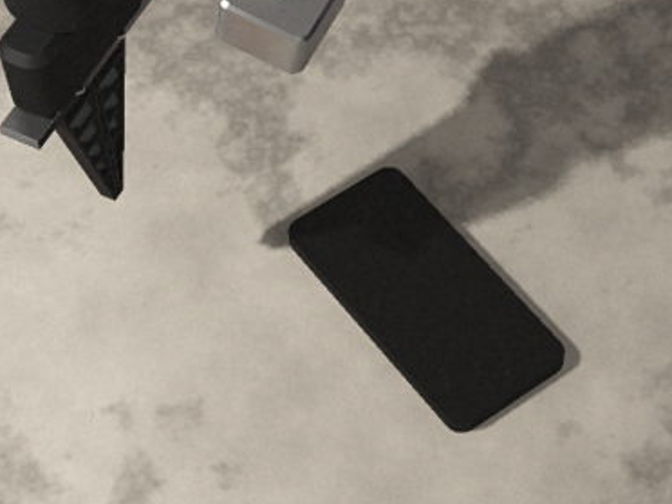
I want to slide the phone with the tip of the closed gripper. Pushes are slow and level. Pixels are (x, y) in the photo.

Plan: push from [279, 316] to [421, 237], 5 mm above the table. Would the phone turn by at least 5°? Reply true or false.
true

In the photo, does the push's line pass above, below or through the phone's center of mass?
Above it

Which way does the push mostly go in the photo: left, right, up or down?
right
